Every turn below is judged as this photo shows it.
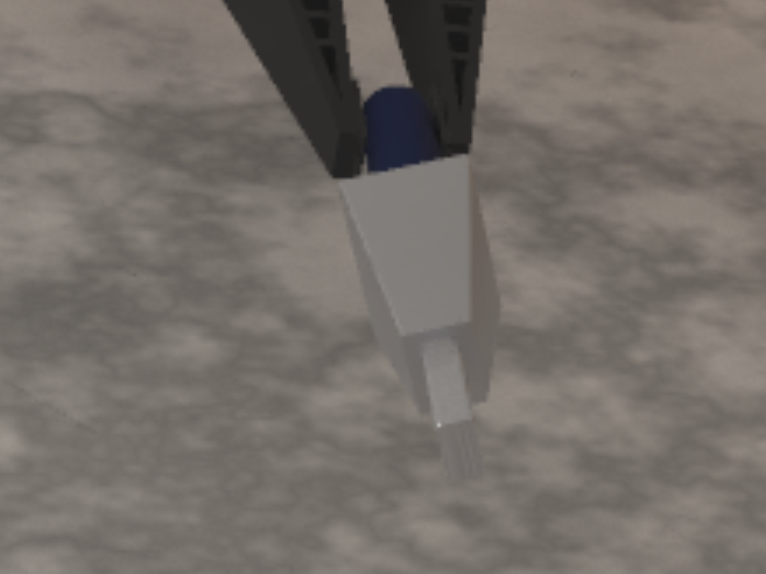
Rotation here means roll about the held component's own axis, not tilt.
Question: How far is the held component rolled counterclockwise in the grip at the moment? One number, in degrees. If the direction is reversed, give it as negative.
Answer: 21
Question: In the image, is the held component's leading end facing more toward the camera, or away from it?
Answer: toward
